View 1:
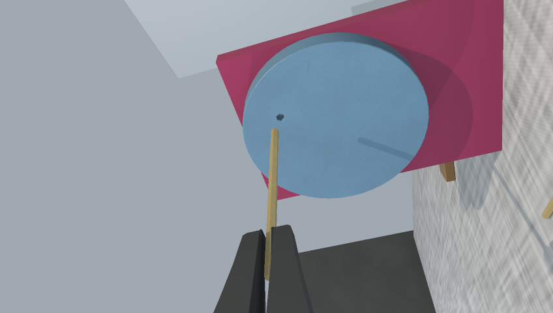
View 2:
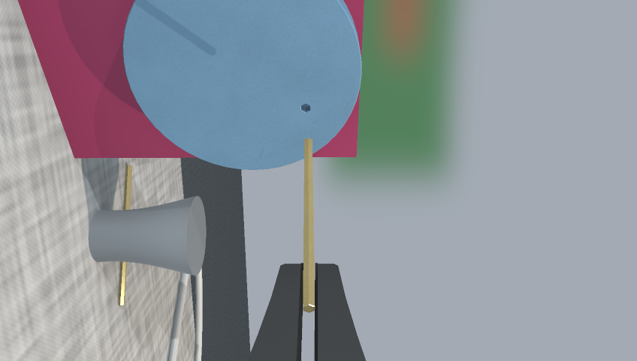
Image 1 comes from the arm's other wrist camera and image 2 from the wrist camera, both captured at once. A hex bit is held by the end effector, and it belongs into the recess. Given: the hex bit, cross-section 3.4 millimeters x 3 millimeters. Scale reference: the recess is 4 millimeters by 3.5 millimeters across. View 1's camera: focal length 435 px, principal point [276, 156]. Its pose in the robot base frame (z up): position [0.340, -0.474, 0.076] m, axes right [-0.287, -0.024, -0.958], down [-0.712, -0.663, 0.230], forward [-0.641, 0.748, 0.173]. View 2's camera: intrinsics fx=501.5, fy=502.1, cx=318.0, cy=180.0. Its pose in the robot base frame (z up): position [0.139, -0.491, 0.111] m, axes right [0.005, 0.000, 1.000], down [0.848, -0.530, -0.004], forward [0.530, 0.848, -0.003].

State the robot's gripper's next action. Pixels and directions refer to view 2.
Shift the hex bit 0.002 m left and 0.004 m toward the camera. Then guide it straight in.

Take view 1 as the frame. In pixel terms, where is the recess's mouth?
[280, 117]

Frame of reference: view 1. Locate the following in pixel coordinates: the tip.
[274, 130]

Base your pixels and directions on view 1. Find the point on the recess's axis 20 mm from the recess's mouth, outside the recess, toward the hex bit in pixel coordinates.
[280, 141]

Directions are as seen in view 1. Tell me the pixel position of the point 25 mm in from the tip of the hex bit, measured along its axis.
[273, 166]

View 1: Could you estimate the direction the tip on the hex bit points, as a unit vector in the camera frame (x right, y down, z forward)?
[0.02, -0.60, 0.80]

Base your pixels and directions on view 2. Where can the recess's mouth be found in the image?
[305, 108]

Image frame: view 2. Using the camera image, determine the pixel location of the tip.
[308, 141]

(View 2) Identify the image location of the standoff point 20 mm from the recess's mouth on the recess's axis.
[304, 134]

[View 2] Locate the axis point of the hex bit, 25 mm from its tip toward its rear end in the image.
[308, 181]

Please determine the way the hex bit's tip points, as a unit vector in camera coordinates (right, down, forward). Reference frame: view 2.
[-0.02, -0.60, 0.80]

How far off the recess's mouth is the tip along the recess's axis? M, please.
0.017 m

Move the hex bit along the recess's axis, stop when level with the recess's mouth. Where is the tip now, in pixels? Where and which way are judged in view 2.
[309, 118]

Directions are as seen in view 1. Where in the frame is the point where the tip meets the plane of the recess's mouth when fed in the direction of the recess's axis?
[275, 110]
